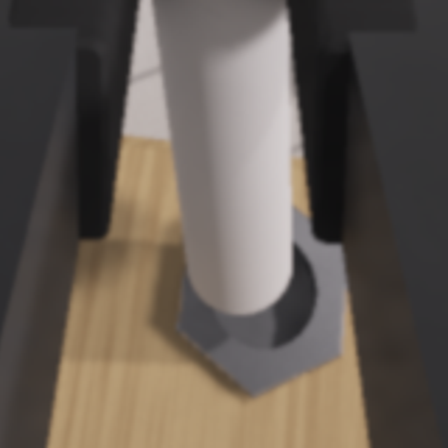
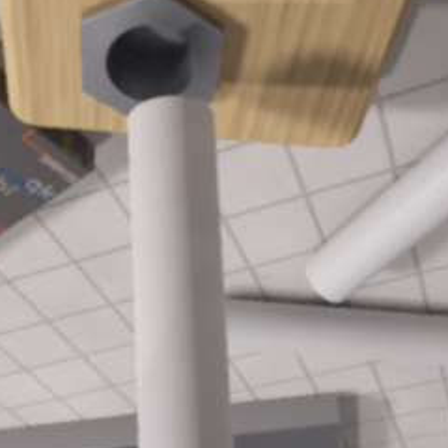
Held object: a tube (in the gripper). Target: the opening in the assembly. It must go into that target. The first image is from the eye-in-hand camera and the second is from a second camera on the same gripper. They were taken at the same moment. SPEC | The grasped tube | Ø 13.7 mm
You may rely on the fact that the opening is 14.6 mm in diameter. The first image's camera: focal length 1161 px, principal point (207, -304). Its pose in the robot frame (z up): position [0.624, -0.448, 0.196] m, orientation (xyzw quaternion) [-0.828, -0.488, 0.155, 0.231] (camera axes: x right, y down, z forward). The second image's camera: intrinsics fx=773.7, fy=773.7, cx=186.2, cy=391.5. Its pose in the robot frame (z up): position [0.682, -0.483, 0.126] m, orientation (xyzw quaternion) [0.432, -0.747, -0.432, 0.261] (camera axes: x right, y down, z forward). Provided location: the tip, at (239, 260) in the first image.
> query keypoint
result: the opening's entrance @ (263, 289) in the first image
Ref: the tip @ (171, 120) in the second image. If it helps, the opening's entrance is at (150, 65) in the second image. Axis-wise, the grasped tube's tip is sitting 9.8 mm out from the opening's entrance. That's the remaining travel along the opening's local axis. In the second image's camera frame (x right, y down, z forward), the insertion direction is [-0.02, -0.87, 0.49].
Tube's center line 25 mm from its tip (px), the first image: (231, 158)
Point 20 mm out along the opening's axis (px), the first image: (265, 273)
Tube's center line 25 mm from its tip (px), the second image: (178, 271)
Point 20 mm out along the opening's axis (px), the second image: (149, 155)
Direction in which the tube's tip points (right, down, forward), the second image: [-0.05, -0.98, 0.18]
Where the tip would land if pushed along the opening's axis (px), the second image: (171, 78)
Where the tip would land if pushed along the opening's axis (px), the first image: (239, 268)

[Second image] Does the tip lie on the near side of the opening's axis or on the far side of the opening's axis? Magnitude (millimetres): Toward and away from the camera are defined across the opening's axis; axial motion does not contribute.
2.4 mm to the far side

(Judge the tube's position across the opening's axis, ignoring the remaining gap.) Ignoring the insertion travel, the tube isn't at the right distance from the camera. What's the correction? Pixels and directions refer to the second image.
Bring it closer to the camera.

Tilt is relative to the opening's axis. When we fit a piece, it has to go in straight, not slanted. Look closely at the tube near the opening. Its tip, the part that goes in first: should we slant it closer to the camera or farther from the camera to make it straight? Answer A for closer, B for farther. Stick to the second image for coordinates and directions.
B

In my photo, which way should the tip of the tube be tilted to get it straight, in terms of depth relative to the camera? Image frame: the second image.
Away from the camera

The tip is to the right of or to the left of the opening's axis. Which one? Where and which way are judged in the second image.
Right

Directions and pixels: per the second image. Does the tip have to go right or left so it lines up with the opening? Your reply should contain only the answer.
Left

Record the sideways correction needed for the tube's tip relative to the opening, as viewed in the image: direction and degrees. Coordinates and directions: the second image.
Right, 2°

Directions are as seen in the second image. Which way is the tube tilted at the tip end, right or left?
Left

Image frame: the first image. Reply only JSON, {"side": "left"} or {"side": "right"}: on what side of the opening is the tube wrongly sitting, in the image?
{"side": "left"}

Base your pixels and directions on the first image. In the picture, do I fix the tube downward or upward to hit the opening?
Fix it downward in the picture.

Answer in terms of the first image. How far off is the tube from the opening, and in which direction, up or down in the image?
2.5 mm up

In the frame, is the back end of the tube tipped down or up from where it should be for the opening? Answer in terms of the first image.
up
